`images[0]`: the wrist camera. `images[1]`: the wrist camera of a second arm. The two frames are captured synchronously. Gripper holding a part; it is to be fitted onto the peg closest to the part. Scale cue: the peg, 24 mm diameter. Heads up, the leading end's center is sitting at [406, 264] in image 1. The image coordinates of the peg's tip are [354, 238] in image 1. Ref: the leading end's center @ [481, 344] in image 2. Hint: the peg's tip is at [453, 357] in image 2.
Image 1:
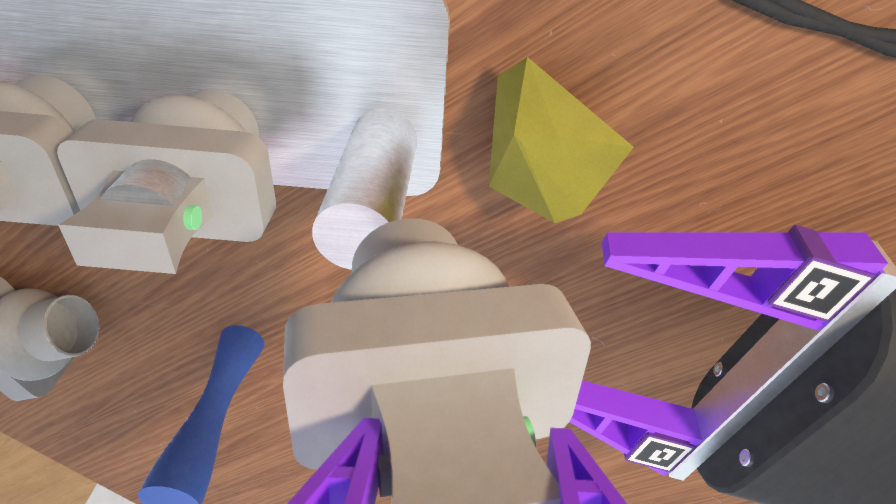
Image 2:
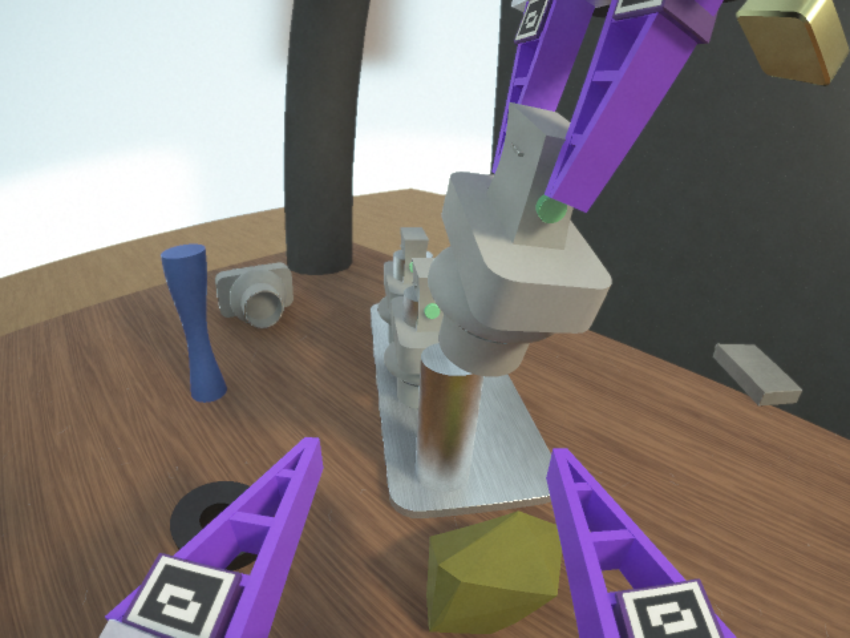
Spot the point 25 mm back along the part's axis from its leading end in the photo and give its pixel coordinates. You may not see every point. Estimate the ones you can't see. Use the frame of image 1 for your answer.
[423, 329]
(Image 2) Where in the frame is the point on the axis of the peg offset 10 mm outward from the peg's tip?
[455, 333]
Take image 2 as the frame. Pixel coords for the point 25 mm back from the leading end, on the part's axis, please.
[502, 282]
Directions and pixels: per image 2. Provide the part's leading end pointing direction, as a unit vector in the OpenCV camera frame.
[-0.16, 0.76, 0.63]
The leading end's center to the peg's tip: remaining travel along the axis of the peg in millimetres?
15 mm
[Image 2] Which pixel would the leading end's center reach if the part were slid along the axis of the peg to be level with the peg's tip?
[476, 382]
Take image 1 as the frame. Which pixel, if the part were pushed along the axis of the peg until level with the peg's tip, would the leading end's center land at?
[412, 230]
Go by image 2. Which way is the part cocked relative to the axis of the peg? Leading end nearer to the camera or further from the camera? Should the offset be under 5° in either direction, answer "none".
further
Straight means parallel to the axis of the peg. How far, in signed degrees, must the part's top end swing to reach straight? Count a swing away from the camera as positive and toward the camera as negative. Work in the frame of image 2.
+13°
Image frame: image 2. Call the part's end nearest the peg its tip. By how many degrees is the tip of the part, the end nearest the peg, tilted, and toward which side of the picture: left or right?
9° to the left
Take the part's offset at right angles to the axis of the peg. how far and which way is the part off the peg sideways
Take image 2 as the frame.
9 mm right
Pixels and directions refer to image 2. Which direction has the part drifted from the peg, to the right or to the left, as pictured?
It has drifted to the right.
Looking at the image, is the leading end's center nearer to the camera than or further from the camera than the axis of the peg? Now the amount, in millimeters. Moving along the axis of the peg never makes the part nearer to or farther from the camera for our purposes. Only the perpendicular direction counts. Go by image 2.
15 mm nearer
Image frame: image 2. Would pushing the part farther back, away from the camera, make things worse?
No
